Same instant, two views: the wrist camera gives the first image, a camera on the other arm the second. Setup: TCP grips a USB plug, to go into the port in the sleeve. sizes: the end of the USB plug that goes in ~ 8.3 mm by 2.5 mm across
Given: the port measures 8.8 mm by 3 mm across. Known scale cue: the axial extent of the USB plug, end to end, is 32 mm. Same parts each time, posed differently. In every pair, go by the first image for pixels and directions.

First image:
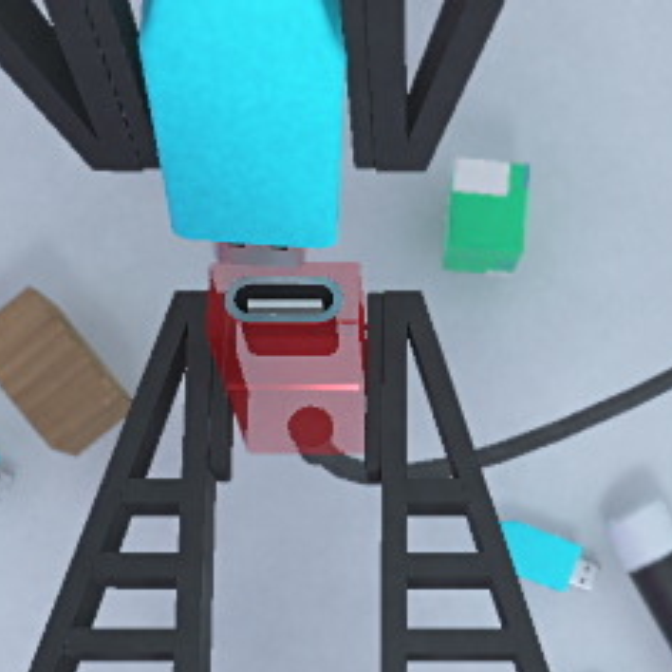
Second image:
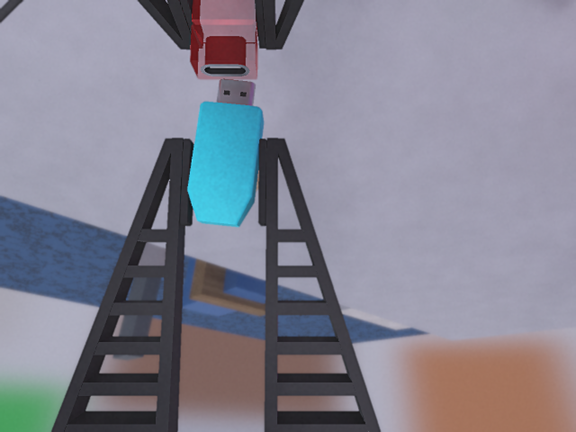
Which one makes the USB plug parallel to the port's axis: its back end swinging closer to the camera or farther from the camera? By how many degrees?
2° farther

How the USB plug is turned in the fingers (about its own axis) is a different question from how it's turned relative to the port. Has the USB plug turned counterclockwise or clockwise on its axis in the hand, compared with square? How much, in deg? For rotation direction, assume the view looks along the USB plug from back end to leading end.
0°

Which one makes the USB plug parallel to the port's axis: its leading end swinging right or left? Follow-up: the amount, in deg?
6° right

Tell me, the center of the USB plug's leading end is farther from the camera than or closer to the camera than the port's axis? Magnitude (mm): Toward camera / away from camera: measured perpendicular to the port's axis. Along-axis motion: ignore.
4.5 mm farther

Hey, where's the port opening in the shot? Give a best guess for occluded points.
(283, 299)

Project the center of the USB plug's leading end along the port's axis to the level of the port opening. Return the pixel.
(260, 259)

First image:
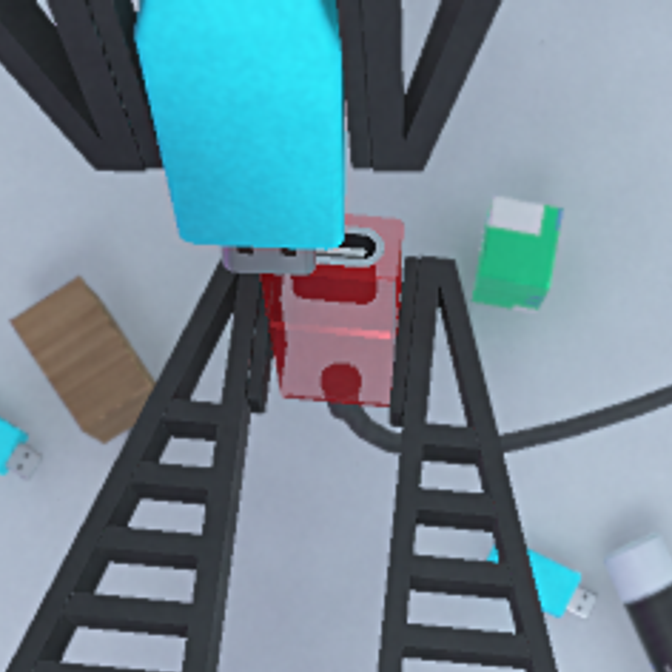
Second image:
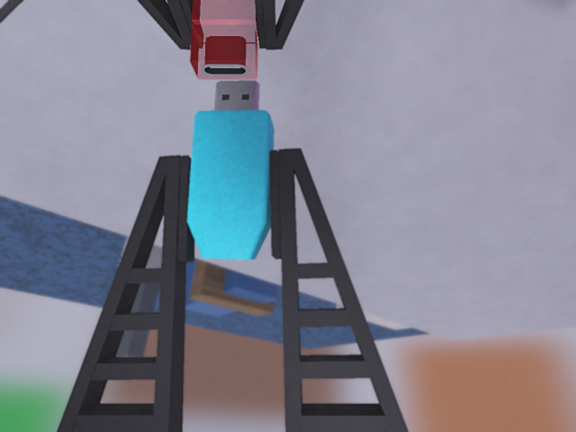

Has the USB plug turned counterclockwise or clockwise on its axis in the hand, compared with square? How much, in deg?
0°

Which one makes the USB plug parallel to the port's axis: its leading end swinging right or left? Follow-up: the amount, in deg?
2° right

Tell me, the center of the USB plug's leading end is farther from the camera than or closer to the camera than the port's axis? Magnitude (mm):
7.9 mm closer

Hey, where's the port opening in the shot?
(331, 244)

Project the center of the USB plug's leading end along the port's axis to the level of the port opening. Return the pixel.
(278, 318)

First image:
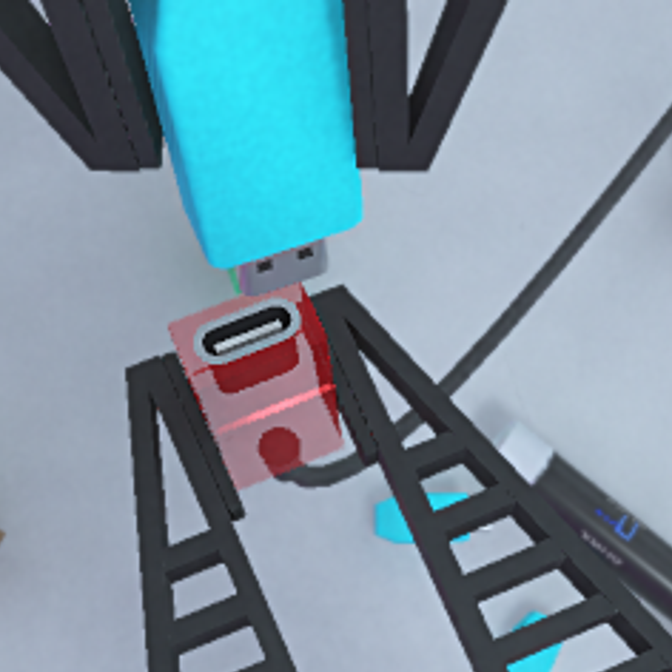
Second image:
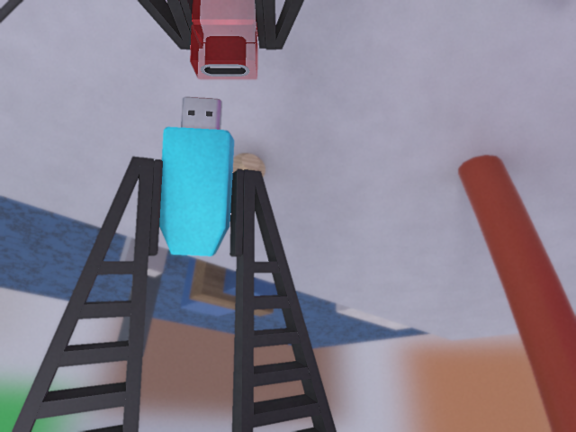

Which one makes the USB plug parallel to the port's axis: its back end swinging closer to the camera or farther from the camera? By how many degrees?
9° closer

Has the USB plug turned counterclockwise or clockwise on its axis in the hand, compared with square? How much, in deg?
23° counterclockwise

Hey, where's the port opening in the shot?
(247, 331)

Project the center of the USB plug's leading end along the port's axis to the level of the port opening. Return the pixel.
(293, 322)
